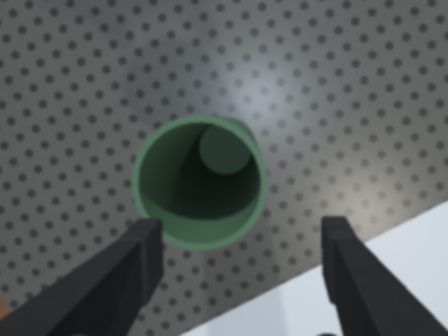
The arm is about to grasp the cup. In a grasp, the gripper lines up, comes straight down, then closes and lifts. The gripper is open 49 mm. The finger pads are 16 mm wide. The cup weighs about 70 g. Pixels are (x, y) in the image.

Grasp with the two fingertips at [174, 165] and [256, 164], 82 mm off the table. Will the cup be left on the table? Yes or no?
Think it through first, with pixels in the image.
Way in: a finger hits the cup at [266, 195].
Answer: Yes
